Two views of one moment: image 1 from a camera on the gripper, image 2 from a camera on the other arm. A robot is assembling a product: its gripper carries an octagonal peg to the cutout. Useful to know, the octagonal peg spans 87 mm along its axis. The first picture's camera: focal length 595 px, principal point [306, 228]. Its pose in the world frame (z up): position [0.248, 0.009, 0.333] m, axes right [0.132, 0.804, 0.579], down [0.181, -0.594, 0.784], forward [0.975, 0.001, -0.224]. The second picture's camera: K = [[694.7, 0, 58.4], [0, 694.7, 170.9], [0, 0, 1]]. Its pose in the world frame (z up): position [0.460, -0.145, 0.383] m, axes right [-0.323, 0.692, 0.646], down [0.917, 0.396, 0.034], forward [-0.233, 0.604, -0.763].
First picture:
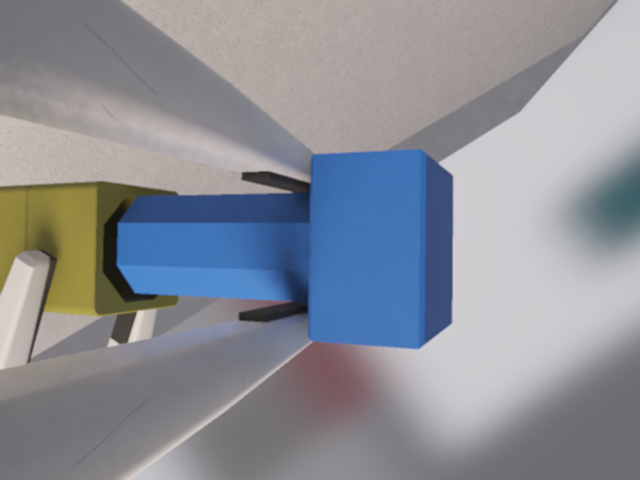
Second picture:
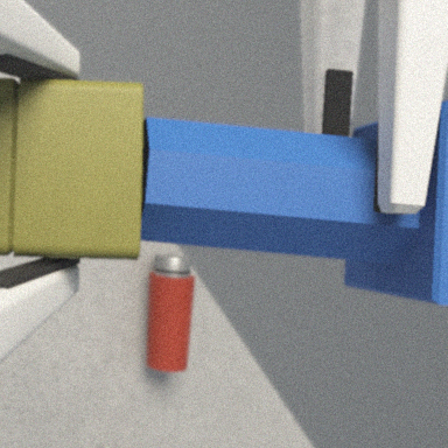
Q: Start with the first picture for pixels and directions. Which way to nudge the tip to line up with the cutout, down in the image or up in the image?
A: down

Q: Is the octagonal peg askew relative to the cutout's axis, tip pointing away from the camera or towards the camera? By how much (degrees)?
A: 3° towards

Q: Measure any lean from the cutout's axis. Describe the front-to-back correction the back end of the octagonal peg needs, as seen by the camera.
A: Leaning toward the camera

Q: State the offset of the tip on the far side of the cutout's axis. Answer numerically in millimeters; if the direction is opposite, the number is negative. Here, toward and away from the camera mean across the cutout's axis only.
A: 0.8

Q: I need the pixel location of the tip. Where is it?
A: [149, 244]

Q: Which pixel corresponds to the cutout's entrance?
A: [141, 248]

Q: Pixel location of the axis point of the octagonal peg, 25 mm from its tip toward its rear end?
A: [221, 245]

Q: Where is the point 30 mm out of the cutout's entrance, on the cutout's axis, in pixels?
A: [225, 249]

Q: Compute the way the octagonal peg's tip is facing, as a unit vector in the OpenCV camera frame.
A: [-0.93, 0.00, 0.37]

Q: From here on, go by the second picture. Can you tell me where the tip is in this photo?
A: [137, 180]

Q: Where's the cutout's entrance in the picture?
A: [129, 176]

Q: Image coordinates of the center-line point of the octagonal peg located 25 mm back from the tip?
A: [241, 189]

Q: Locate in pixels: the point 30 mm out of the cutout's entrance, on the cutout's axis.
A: [255, 180]

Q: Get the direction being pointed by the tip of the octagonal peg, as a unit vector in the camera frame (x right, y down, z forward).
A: [-1.00, -0.09, -0.03]

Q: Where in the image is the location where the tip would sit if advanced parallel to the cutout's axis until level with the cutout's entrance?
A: [128, 179]

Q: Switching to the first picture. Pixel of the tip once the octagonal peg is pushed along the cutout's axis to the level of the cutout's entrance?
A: [143, 244]

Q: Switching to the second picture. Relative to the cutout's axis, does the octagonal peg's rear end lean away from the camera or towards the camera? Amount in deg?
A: 0°

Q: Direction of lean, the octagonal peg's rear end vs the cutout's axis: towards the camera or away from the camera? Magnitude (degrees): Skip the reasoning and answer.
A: 0°

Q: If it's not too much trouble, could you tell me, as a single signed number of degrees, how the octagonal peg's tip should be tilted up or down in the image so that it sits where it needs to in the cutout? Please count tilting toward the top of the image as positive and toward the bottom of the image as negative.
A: -3°

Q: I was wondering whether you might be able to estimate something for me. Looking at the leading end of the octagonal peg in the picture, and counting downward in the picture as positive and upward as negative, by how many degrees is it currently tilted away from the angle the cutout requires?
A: -3°
